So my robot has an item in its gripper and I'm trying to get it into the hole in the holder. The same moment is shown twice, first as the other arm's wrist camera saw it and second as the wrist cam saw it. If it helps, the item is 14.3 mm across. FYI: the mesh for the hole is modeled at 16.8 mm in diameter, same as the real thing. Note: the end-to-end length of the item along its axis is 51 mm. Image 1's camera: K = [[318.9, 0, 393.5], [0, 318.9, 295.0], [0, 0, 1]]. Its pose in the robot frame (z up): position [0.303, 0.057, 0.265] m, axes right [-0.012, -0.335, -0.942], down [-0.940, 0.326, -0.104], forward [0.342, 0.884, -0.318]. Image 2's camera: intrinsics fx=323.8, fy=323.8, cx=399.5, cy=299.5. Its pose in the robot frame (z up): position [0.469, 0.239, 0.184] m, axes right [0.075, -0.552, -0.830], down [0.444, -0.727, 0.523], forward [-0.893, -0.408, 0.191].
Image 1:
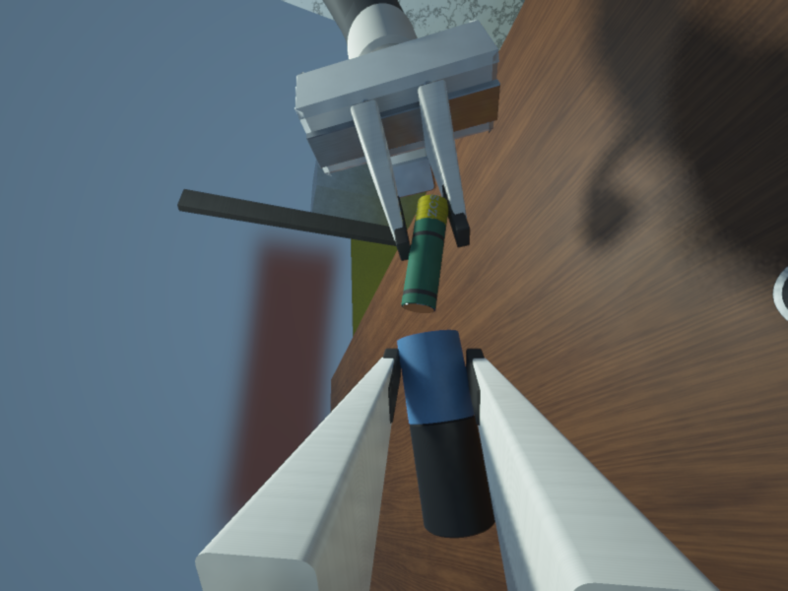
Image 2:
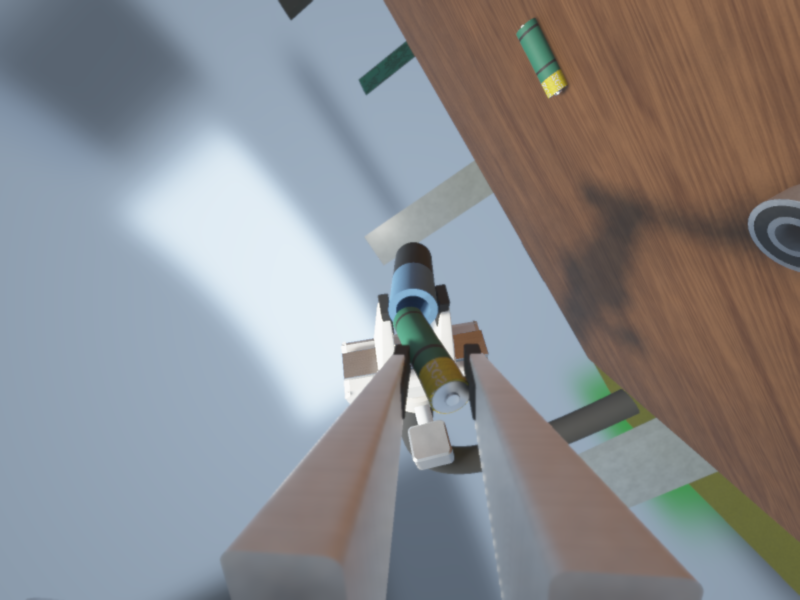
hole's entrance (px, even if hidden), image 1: x=427, y=337
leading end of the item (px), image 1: x=418, y=308
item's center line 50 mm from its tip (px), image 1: x=433, y=203
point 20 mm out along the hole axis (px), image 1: x=419, y=288
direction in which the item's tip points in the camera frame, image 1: [-0.16, 0.94, -0.29]
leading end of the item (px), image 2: x=408, y=320
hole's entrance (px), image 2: x=413, y=310
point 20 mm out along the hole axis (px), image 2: x=412, y=335
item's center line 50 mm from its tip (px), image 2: x=451, y=397
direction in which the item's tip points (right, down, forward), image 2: [-0.25, -0.43, 0.87]
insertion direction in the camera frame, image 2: [0.04, -0.51, 0.86]
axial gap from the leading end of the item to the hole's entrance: 12.5 mm
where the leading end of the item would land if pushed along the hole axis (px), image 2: x=408, y=305
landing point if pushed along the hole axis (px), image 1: x=423, y=338

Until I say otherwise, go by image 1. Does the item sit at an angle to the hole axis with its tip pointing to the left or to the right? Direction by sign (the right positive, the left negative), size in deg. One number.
-17

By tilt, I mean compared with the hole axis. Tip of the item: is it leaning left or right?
Left.

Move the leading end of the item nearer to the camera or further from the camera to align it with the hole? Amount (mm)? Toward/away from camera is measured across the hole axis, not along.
nearer, 2.8 mm

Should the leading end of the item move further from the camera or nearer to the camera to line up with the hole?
nearer
